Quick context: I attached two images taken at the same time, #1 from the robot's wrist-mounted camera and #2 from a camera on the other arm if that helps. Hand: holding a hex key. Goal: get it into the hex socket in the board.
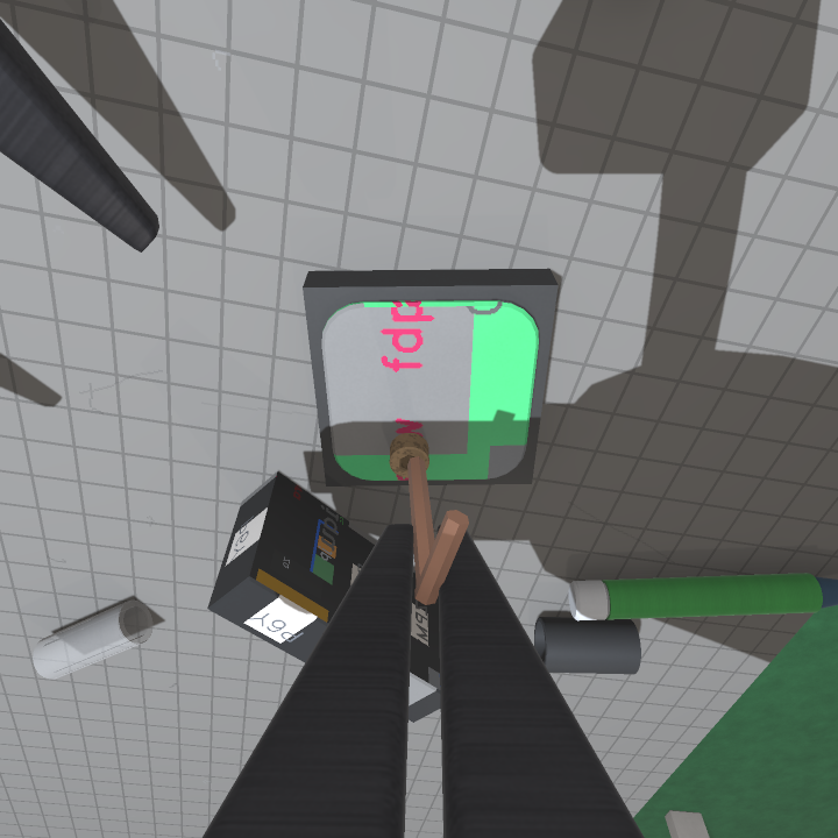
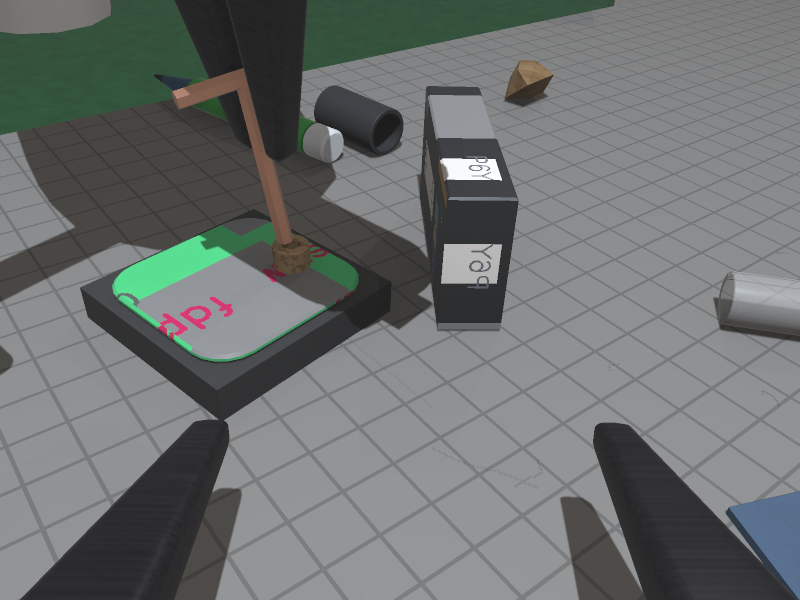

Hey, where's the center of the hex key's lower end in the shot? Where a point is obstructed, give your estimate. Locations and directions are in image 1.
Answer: x=416, y=463
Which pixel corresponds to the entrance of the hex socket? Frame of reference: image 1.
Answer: x=409, y=463
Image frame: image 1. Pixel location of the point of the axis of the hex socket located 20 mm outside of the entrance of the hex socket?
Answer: x=409, y=518
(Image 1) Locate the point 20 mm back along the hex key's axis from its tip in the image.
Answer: x=420, y=507
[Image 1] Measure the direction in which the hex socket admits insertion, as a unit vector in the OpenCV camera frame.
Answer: [-0.01, -0.58, 0.82]
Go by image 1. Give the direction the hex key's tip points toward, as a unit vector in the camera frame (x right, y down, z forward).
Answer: [-0.05, -0.44, 0.90]
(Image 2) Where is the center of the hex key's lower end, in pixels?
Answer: x=285, y=240
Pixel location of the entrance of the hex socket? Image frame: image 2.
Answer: x=290, y=243
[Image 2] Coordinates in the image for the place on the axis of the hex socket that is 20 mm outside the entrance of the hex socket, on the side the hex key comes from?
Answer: x=286, y=176
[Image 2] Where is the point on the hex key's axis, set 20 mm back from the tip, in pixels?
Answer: x=269, y=177
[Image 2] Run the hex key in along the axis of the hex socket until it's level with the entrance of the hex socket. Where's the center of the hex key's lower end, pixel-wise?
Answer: x=285, y=242
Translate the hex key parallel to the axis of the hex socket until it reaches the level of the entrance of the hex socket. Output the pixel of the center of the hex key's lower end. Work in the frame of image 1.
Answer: x=416, y=462
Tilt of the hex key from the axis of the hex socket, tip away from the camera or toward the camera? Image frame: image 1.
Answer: away
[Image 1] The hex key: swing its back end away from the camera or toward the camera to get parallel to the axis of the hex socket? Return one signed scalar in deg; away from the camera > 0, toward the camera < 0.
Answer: +9
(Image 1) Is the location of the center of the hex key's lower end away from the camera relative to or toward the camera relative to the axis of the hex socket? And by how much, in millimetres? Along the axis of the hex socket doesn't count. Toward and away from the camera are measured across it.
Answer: toward, 0.5 mm
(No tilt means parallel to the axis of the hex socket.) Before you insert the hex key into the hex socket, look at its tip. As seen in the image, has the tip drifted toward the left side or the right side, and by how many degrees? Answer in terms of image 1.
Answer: The left side, 2 degrees
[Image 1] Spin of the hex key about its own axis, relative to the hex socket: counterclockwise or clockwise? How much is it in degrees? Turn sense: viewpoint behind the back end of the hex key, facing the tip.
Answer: clockwise, 19°
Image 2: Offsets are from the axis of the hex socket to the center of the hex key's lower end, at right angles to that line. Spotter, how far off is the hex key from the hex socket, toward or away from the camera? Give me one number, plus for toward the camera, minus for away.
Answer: -1.0 mm
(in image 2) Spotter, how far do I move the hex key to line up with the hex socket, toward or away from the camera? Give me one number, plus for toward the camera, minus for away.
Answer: +1.0 mm
